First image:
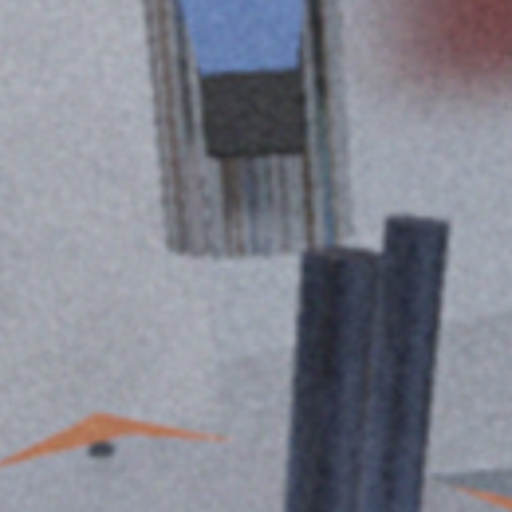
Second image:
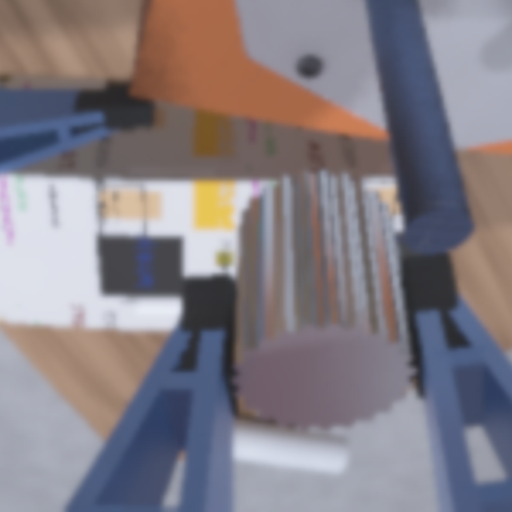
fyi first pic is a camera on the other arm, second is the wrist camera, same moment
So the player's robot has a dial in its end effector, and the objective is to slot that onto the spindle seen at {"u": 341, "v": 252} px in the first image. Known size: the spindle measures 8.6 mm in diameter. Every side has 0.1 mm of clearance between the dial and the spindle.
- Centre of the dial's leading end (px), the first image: (260, 240)
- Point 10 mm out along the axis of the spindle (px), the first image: (348, 156)
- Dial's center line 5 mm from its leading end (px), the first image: (256, 185)
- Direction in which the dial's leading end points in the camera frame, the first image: [0.06, 0.97, 0.25]
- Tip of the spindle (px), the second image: (439, 232)
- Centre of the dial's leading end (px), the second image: (315, 227)
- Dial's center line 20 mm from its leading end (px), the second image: (322, 357)
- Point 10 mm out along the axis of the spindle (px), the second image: (452, 296)
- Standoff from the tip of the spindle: 3.3 mm
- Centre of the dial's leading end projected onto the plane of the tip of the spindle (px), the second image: (313, 206)
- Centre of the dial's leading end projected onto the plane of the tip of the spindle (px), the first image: (258, 274)

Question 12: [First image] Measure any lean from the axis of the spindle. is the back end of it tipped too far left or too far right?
left

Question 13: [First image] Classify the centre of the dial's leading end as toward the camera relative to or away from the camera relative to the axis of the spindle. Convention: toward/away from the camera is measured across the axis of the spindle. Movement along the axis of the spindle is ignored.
Toward

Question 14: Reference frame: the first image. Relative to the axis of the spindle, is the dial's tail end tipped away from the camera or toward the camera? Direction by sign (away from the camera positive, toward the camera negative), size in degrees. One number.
0

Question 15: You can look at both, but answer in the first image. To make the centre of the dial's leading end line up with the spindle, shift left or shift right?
Right

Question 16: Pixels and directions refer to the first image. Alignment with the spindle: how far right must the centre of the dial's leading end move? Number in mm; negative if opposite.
8.0
